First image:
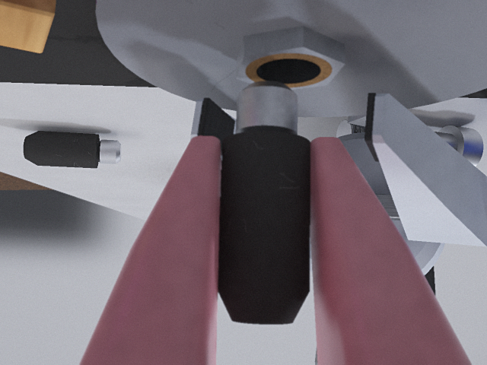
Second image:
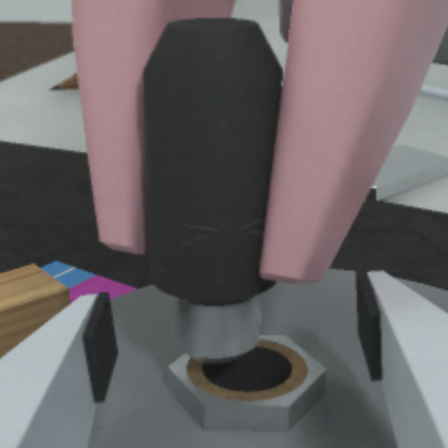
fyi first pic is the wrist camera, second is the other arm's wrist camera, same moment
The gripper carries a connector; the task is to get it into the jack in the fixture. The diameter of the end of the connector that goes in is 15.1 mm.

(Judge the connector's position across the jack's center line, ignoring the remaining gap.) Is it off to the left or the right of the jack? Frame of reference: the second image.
left

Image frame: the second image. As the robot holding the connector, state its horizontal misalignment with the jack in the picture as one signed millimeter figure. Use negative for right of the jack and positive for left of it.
+5.4 mm

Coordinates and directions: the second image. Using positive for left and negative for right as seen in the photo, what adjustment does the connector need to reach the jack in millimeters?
-5.4 mm
